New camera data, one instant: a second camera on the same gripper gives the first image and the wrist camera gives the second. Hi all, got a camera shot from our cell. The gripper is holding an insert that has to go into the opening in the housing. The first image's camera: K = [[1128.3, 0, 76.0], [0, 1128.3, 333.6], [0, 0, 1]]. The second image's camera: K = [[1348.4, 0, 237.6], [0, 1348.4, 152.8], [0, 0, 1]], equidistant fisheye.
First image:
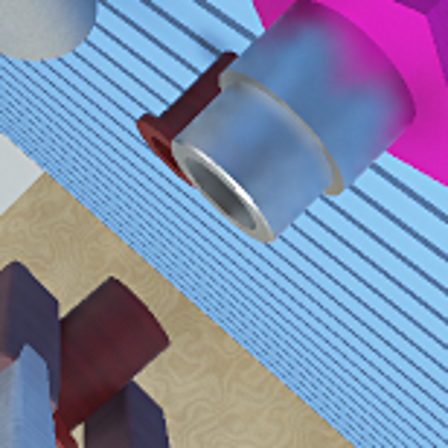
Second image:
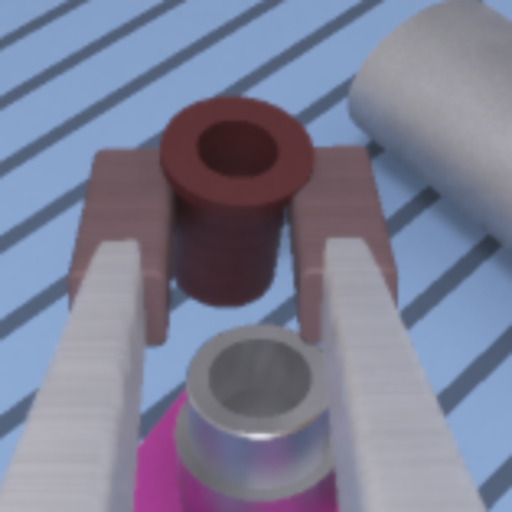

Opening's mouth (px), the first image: (219, 193)
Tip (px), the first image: (139, 311)
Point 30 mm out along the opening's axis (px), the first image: (74, 336)
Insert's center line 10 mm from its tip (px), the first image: (89, 355)
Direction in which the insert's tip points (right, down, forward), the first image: [0.75, -0.65, 0.13]
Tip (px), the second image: (223, 267)
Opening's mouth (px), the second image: (259, 377)
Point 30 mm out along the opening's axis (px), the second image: (261, 224)
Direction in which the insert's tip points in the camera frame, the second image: [-0.09, 0.70, 0.71]
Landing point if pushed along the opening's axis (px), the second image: (225, 367)
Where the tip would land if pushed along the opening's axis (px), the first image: (235, 216)
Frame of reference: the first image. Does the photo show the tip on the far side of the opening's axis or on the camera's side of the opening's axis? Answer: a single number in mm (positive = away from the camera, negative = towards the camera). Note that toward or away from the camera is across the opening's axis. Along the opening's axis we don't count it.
+3
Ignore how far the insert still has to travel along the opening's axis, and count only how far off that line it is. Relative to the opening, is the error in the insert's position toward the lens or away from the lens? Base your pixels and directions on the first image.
Away from the lens
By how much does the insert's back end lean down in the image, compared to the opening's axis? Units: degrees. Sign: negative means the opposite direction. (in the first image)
-4
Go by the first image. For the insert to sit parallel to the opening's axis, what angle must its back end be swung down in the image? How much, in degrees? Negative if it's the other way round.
+4
